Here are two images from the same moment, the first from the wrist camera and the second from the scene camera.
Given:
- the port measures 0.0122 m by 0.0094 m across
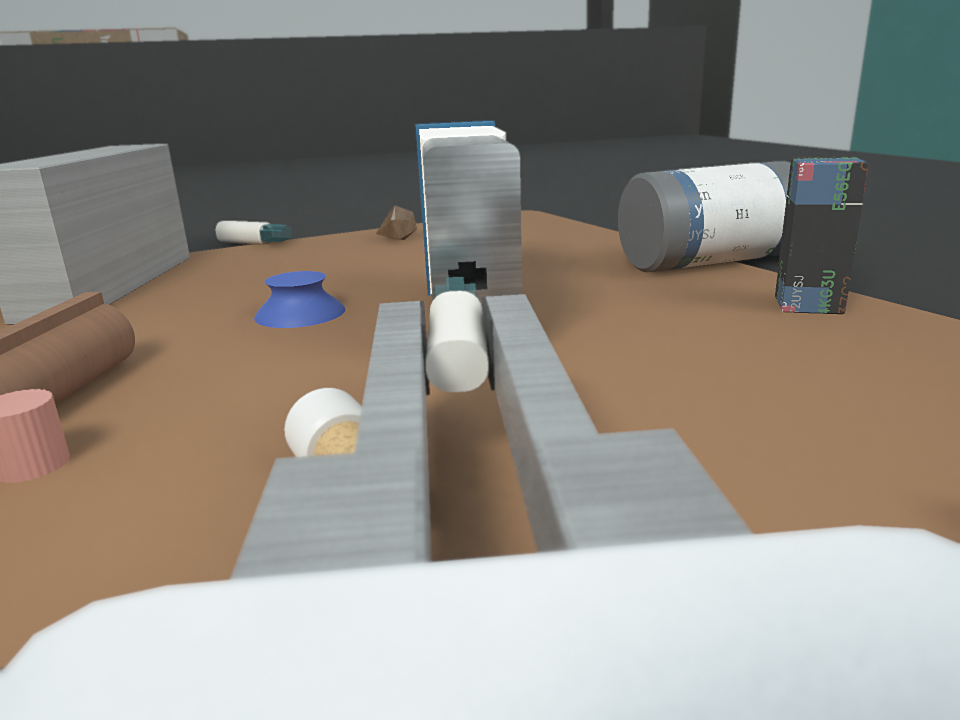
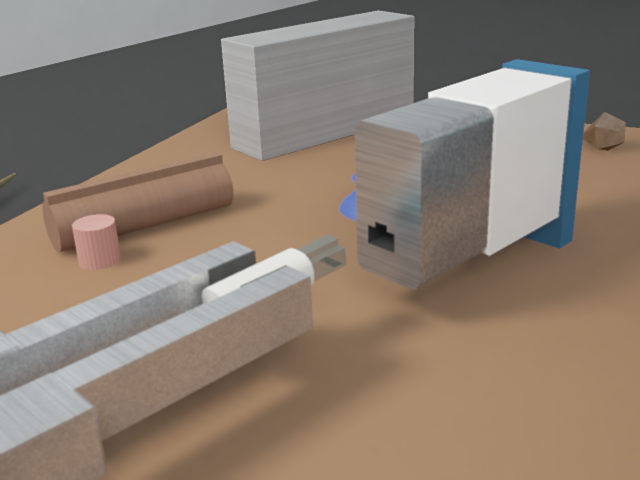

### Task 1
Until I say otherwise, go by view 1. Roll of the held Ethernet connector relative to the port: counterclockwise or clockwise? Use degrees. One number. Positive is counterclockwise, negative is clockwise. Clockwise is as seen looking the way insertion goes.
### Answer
0
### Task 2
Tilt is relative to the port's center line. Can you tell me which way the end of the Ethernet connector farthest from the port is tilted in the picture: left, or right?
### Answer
Left
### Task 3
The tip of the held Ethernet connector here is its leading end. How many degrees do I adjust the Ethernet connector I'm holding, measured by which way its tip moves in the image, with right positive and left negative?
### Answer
-3°
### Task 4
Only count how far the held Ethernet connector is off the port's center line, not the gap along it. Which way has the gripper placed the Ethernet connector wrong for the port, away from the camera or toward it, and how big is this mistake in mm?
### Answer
Toward the camera, 1 mm.
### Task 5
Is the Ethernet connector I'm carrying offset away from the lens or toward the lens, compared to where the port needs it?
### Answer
It's offset toward the lens.
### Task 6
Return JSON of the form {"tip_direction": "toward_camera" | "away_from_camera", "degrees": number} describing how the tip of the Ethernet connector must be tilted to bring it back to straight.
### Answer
{"tip_direction": "away_from_camera", "degrees": 3}
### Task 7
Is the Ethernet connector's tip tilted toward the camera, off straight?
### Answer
Yes.
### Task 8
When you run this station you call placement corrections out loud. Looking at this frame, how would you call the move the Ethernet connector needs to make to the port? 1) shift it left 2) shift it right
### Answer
2
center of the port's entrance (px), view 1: (467, 279)
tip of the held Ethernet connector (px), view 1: (455, 294)
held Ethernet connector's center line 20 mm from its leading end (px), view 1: (456, 320)
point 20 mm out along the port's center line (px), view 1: (472, 297)
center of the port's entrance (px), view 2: (380, 238)
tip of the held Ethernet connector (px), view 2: (334, 250)
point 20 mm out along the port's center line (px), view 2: (340, 258)
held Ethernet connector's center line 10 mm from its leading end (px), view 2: (312, 261)
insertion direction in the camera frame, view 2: [0.72, -0.32, 0.62]
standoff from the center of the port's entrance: 18 mm
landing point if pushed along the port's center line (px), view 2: (370, 234)
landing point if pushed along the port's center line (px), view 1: (452, 279)
